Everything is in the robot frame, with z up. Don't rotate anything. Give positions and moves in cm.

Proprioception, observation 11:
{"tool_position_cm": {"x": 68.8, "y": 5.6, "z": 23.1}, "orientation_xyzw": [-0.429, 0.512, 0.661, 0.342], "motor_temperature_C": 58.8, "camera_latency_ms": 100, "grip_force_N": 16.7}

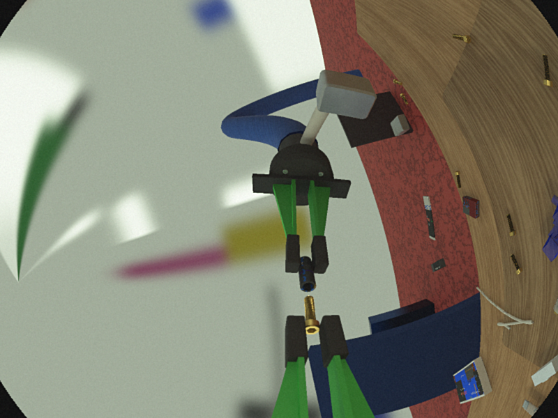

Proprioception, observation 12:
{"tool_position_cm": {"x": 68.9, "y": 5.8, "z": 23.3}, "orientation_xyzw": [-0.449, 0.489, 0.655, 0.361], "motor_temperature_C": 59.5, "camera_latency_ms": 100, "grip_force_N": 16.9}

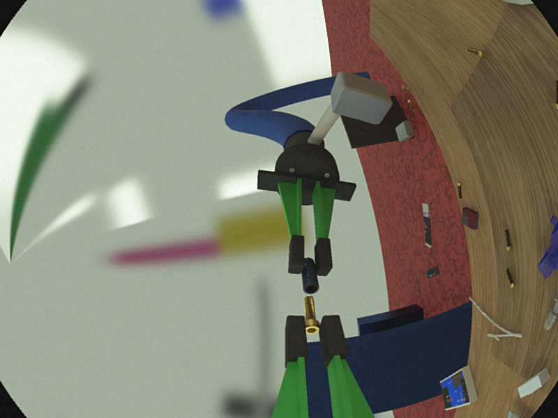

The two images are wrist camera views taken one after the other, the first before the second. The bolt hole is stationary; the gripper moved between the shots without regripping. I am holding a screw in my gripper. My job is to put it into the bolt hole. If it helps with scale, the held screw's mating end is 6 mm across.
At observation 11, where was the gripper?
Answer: {"x": 68.8, "y": 5.6, "z": 23.1}
